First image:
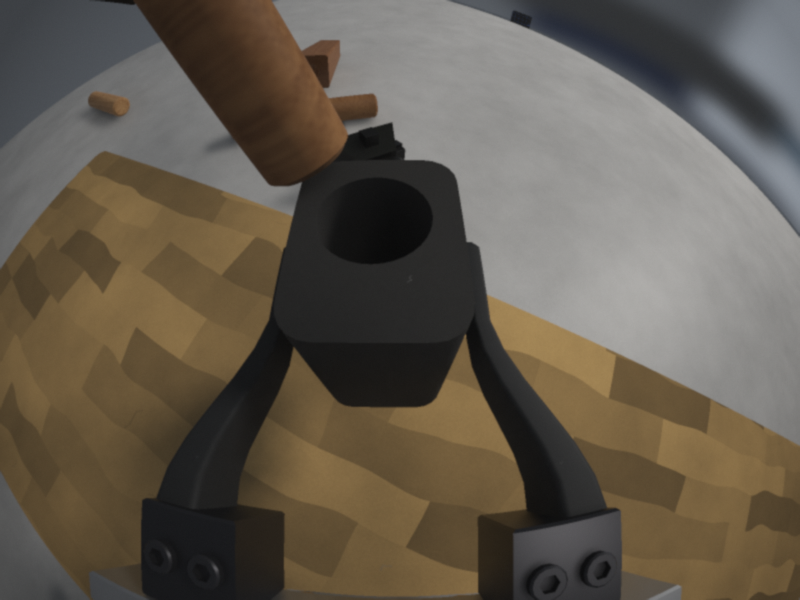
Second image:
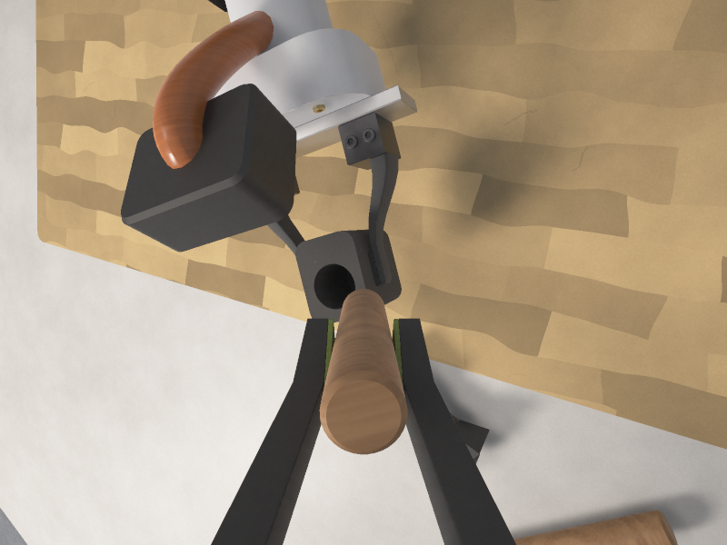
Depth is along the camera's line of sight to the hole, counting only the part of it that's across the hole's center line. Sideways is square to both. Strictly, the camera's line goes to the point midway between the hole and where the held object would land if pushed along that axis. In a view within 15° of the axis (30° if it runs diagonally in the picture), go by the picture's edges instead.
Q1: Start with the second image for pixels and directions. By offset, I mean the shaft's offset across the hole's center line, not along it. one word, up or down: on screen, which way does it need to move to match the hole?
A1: up

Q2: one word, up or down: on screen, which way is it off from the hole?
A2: down

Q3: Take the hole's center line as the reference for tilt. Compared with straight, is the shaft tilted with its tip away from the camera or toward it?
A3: It's tilted with its tip away from the camera.

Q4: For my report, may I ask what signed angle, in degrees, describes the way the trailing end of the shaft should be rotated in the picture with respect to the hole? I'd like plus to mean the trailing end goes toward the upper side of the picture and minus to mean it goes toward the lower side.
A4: +9°

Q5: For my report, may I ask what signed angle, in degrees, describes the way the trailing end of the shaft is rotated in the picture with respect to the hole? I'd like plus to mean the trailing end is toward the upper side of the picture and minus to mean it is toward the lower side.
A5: -9°

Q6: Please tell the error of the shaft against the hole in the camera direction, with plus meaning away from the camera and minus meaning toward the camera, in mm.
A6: -10.5 mm
